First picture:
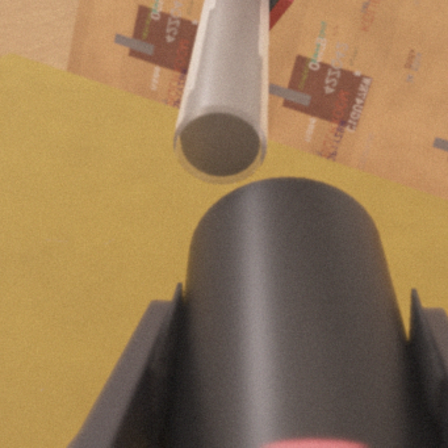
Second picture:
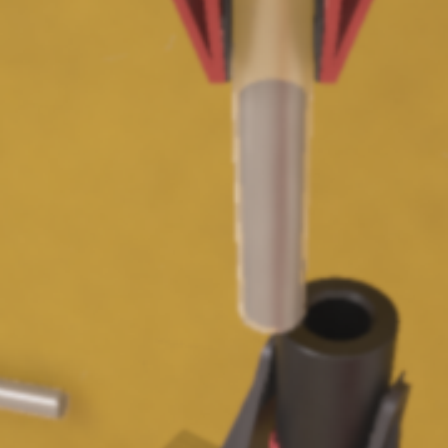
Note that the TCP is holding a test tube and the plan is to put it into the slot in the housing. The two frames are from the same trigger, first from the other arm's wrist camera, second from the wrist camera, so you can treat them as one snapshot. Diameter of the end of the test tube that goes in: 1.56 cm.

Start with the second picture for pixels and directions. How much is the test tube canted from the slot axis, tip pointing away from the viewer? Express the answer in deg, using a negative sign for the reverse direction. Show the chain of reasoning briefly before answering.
Tip at (271, 312)
50 mm back along its center line: (272, 137)
If it were straight, that would be at (271, 130)
The difference has a component of 6.8 px toward the viewer
At about 2.4 px/mm, that's 6.8 / 2.4 = 2.8 mm
Its back end leans asin(2.8 / 50) = 3° that way, so its tip points away from the viewer
Final answer: 3

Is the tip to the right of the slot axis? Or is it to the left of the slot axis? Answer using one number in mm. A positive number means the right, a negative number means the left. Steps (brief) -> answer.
Tip at (271, 312), slot at (338, 314)
Gap along the axis ≈ 8.4 mm
Pushed straight in, it lands at (272, 338)
Its miss has a component of 65.5 px to the left
Scale that way ≈ 3.97 px/mm
Offset = 65.5 / 3.97 = 16.5 mm
Final answer: -16.5

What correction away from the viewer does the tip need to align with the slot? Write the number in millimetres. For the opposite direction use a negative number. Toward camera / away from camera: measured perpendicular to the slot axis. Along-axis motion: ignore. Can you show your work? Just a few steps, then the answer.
The second picture: tip at (271, 312), slot at (338, 314)
The first picture: tip at (219, 149), slot at (285, 257)
Let g be the gap along the axis, d the offset away from the second picture's camera, and s the offset to the right in the second picture
s ≈ -16.5 mm
In the second picture it looks -0.5 mm out along the axis: 0.75 g + 0.66 d + 0.03 s = -0.5
In the first picture it looks 18.2 mm out along the axis: 0.61 g - 0.69 d - 0.4 s = 18.2
Solving: g = 8.3 mm, d = -9.5 mm
Final answer: 9.5

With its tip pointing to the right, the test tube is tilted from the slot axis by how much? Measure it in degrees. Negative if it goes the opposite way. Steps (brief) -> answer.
Tip at (271, 312)
50 mm back along its center line: (272, 137)
If it were straight, that would be at (271, 130)
The difference has a component of 1.3 px to the right
At about 4.89 px/mm, that's 1.3 / 4.89 = 0.3 mm
Its back end leans asin(0.3 / 50) = 0° that way
Final answer: 0
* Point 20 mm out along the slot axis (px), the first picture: (280, 192)
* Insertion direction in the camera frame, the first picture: [0.00, 0.45, -0.89]
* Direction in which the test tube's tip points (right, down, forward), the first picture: [-0.03, 0.49, -0.87]
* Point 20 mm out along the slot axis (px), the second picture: (342, 252)
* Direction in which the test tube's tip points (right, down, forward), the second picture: [0.00, 0.68, 0.73]
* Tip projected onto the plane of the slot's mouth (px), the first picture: (217, 175)

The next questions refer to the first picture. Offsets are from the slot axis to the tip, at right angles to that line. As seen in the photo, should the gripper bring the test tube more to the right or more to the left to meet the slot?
It should bring it more to the right.

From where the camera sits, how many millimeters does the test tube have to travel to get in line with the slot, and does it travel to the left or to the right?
10.6 mm, to the right
